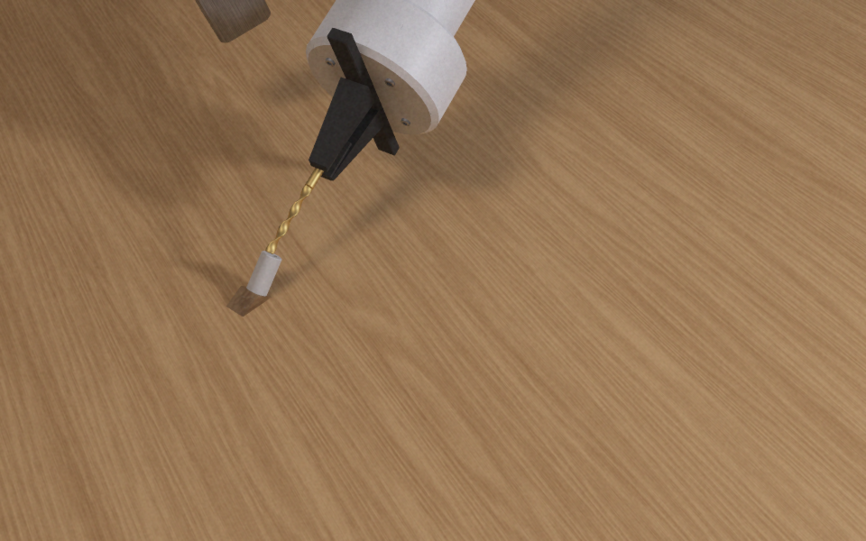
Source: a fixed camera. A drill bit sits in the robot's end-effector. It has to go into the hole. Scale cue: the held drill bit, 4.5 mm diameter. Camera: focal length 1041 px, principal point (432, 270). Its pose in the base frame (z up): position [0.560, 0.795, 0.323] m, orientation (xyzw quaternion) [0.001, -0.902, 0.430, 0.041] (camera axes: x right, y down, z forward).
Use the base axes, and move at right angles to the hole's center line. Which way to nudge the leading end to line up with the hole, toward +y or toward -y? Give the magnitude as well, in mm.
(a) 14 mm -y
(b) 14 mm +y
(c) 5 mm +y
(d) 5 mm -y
d
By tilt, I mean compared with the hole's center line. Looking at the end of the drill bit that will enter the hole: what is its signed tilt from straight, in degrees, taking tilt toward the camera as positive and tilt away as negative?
24°
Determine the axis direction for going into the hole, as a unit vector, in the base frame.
[0.36, 0.44, -0.82]
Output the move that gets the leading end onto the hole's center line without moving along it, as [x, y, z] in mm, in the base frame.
[-1.5, -5.2, -3.5]
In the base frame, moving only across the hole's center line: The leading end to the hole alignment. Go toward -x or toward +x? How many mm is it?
2 mm -x
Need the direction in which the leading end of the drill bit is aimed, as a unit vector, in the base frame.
[0.45, 0.74, -0.50]
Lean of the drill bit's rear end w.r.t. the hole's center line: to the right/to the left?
Right
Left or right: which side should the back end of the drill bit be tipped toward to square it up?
Left
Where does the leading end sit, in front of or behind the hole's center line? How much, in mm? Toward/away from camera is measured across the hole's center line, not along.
Can't tell exactly from this view: probably between 11 mm in front and 1 mm in front. I'd look again from closer, or from another side.
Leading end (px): (269, 252)
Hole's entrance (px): (272, 254)
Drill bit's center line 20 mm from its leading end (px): (290, 216)
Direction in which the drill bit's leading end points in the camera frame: [-0.46, 0.84, -0.29]
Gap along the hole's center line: 2 mm
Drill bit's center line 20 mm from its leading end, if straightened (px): (285, 212)
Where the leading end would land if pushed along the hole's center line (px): (267, 255)
